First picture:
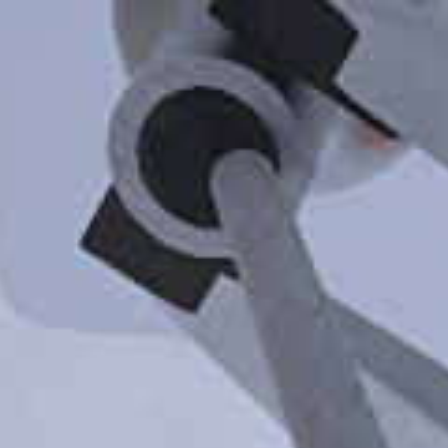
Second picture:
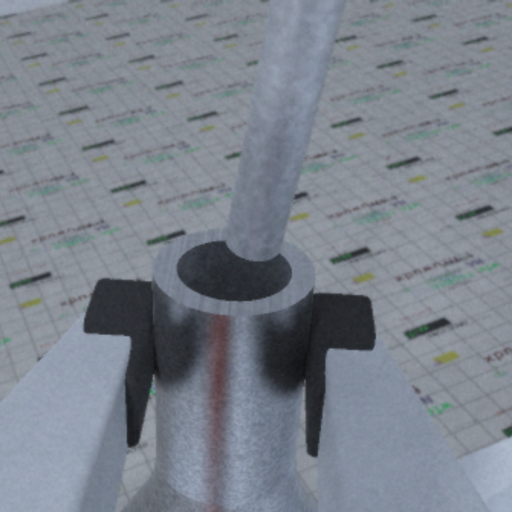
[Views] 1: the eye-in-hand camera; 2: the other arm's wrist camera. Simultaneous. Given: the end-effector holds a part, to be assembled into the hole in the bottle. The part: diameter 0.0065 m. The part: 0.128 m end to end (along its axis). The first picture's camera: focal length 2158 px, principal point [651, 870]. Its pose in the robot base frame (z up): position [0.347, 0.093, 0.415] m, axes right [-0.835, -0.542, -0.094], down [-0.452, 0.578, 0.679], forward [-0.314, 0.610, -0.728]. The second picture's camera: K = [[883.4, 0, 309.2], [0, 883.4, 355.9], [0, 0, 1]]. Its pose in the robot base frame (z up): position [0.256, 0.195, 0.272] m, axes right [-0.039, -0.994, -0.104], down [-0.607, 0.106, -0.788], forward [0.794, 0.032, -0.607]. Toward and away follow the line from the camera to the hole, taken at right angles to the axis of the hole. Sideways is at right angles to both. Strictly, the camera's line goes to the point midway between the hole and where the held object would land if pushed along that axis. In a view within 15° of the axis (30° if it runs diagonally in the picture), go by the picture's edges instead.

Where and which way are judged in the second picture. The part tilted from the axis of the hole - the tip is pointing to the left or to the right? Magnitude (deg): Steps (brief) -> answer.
Tip at [253, 240]
20 mm back along its center line: [287, 90]
If it were straight, that would be at [263, 66]
The difference has a component of 24.5 px to the right
At about 10.15 px/mm, that's 24.5 / 10.15 = 2.4 mm
Its tail end leans asin(2.4 / 20) = 7° that way, so its tip points to the left
Answer: Left, 7 degrees

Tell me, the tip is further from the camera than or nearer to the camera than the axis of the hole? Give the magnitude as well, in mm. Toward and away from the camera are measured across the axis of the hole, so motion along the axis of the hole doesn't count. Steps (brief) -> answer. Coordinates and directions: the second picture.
The second picture: tip at [253, 240], hole at [234, 269]
The first picture: tip at [244, 183], hole at [208, 159]
Let g be the gap along the axis, d the offset away from the second picture's camera, and s the offset to the right in the second picture
s ≈ 2.0 mm
In the second picture it looks 3.3 mm out along the axis: 0.85 g + 0.53 d - 0.01 s = 3.3
In the first picture it looks 4.0 mm across the axis (right is positive): -1.0 d - 0.01 s = 4.0
Solving: g = 6.4 mm, d = -4.0 mm
Answer: Nearer, 4.0 mm

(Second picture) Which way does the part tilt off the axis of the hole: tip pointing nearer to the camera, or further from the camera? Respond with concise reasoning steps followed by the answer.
If it were straight, the part would be seen about 60° from end-on
It's seen about 48° from end-on
Its tail end leans 60 - 48 = 12° nearer to the camera, so its tip points further from the camera
Answer: Further

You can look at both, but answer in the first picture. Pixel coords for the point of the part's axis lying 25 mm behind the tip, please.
[276, 270]

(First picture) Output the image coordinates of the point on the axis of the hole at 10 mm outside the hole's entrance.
[191, 189]

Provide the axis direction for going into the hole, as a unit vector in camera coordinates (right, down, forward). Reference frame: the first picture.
[-0.01, -0.56, 0.83]

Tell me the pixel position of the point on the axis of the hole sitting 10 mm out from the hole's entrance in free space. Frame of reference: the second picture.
[237, 195]

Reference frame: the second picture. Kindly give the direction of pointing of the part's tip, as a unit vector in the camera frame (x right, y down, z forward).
[-0.21, 0.63, 0.75]

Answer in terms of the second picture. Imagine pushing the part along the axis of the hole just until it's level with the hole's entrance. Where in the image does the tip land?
[250, 288]

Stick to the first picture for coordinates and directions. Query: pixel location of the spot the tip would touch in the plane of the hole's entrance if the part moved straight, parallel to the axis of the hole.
[254, 165]
